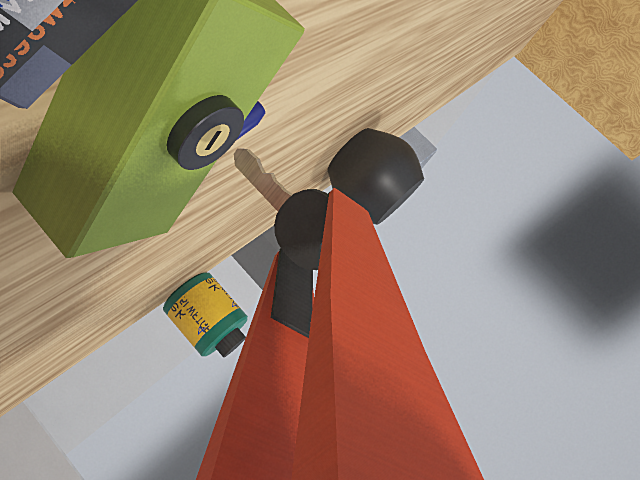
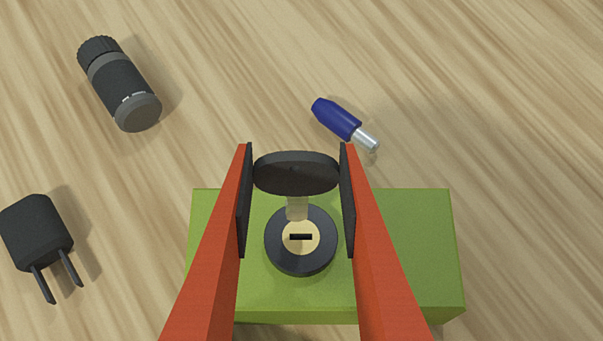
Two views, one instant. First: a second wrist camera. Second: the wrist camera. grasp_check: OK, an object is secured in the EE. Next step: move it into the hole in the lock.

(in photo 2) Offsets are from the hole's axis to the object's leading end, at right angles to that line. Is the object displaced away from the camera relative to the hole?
Yes
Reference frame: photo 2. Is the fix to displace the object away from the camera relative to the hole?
No
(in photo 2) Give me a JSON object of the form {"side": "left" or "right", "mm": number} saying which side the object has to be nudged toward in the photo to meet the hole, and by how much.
{"side": "right", "mm": 2}
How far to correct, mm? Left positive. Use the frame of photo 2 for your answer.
-2 mm
